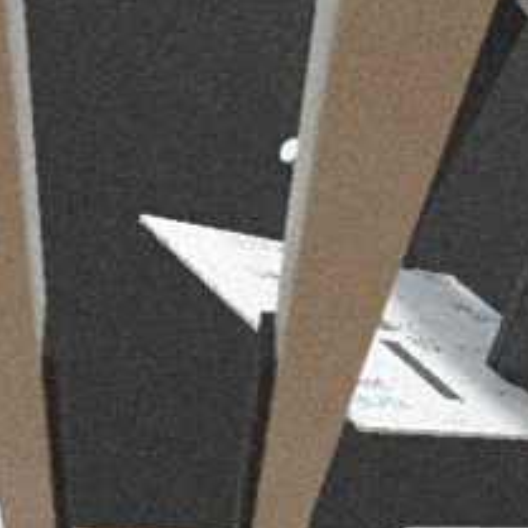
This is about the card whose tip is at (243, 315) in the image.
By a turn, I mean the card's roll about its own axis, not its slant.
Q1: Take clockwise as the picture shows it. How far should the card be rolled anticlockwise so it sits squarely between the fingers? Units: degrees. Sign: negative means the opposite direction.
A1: 26
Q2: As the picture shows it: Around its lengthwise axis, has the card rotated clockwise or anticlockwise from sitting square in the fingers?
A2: Clockwise
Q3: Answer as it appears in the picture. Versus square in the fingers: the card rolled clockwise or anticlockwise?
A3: Clockwise
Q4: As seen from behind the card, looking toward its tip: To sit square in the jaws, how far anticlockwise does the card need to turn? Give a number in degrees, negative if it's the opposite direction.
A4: -26
